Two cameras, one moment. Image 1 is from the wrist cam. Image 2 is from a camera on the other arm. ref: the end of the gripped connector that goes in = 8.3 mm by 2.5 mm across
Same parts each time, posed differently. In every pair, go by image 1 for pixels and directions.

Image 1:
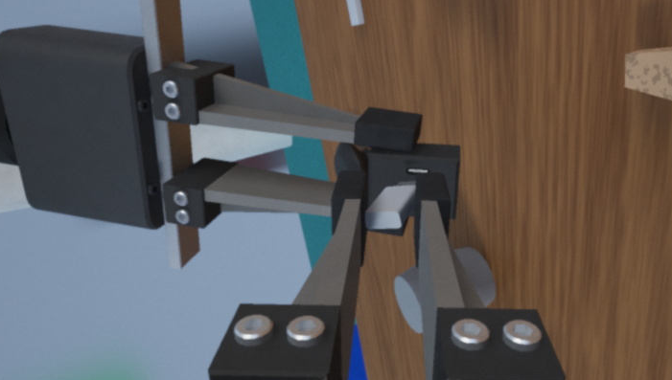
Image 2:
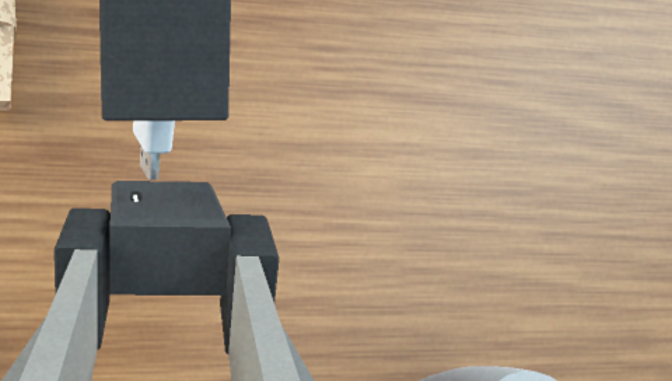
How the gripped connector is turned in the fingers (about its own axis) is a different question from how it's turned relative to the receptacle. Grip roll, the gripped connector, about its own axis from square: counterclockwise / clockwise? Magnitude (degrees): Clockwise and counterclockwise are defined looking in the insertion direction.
Counterclockwise, 15°

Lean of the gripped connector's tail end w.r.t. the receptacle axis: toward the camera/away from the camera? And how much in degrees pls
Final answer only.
Away, 5°

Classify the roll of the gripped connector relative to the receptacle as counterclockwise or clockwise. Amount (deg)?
Counterclockwise, 14°

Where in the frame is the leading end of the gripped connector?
(409, 184)

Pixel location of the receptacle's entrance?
(417, 171)

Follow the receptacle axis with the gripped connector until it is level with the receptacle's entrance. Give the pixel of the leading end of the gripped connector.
(410, 178)

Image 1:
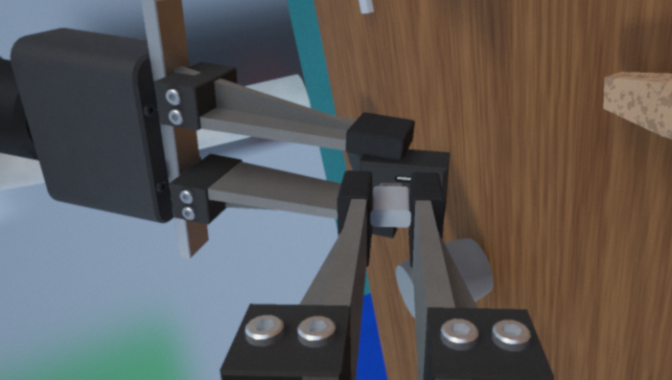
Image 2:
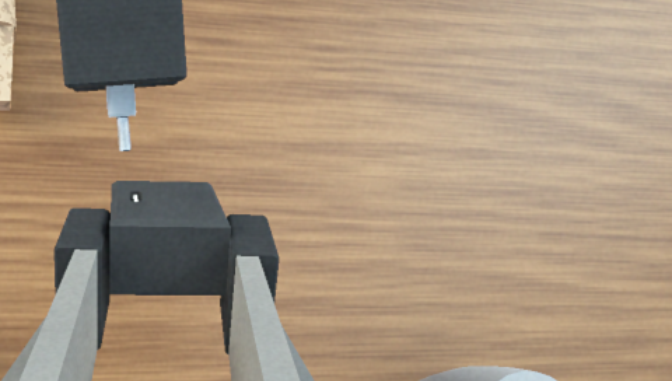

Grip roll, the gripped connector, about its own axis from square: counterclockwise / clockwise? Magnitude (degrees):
0°

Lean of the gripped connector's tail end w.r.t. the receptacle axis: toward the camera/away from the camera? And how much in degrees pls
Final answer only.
Toward, 8°

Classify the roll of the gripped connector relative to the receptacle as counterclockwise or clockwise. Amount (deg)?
0°

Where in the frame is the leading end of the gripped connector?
(391, 185)

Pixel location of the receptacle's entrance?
(406, 179)

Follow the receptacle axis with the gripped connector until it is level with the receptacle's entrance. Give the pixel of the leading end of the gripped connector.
(396, 172)
